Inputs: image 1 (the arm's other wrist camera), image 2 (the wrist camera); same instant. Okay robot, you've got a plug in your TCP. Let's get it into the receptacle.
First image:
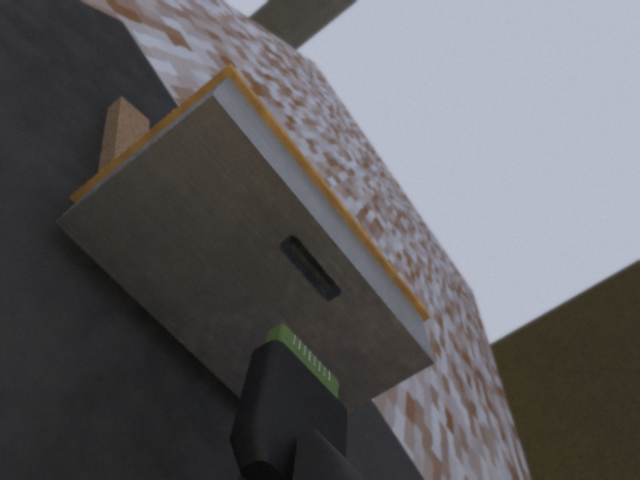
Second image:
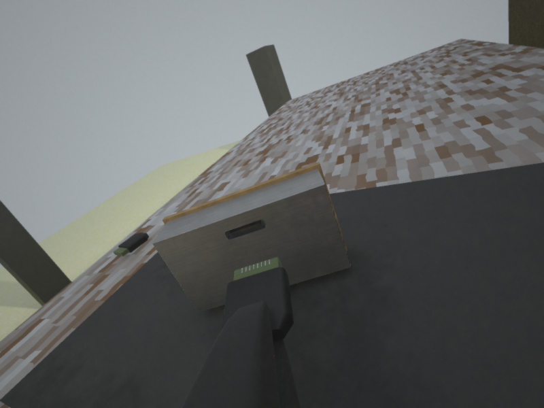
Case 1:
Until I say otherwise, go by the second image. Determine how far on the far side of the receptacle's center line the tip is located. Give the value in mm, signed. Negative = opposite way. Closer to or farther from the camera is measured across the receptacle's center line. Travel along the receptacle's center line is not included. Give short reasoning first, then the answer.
The second image: tip at (257, 267), receptacle at (245, 229)
The first image: tip at (304, 357), receptacle at (311, 269)
Let g be the gap along the axis, d the offset away from the second image's camera, and s the offset to the right in the second image
s ≈ 9.8 mm
In the second image it looks 18.7 mm out along the axis: 0.51 g + 0.86 d - 0.05 s = 18.7
In the first image it looks -1.4 mm across the axis (right is positive): -0.98 d + 0.17 s = -1.4
Solving: g = 32.4 mm, d = 3.1 mm
=> 3.1
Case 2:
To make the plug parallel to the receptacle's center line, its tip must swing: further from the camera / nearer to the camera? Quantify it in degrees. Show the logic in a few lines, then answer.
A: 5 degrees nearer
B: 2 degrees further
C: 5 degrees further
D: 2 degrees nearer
If it were straight, the plug would be seen about 38° from end-on
It's seen about 43° from end-on
Its rear end leans 43 - 38 = 5° further from the camera, so its tip points nearer to the camera
=> C
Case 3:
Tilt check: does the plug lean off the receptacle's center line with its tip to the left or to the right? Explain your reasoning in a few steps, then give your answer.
Tip at (257, 267)
20 mm back along its center line: (257, 296)
If it were straight, that would be at (255, 293)
The difference has a component of 1.9 px to the right
At about 2.09 px/mm, that's 1.9 / 2.09 = 0.9 mm
Its rear end leans asin(0.9 / 20) = 3° that way, so its tip points to the left
=> left
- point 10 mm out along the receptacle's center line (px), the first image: (310, 285)
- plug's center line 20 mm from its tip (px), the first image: (296, 412)
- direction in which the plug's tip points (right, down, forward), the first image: [0.07, -0.48, 0.87]
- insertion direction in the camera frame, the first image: [-0.01, -0.43, 0.90]
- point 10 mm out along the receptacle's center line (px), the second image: (243, 238)
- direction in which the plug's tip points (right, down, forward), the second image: [-0.04, -0.51, 0.86]
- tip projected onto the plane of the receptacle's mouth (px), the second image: (259, 235)
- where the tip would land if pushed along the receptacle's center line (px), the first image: (306, 296)
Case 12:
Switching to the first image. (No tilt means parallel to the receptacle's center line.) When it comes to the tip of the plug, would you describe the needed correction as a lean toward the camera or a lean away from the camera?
Away
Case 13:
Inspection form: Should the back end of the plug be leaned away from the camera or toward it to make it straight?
The back end should be leaned 3° toward the camera.
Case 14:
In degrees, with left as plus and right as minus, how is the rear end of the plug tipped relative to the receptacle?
+4°
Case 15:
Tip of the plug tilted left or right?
Right
